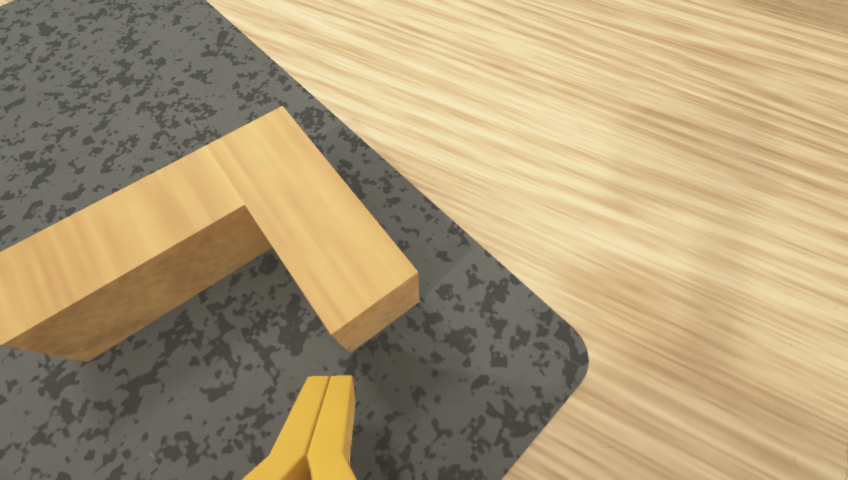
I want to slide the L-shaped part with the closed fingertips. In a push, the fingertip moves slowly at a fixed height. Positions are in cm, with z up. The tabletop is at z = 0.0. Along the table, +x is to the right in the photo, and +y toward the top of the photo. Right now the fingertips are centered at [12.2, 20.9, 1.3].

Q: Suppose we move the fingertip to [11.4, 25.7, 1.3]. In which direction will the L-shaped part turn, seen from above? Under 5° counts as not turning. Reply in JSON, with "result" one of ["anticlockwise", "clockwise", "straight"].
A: {"result": "anticlockwise"}
